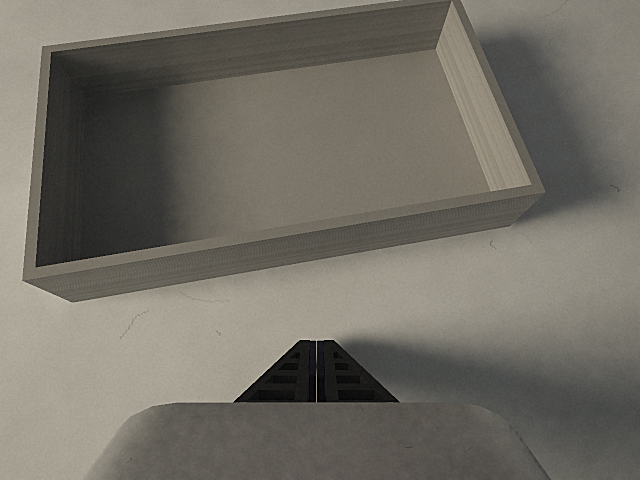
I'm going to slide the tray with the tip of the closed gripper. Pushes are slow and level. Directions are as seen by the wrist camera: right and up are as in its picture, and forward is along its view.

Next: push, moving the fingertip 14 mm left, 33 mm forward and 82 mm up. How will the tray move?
It slides along with almost no turn.

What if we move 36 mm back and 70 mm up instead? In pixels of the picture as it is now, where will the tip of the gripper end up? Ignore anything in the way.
(314, 147)
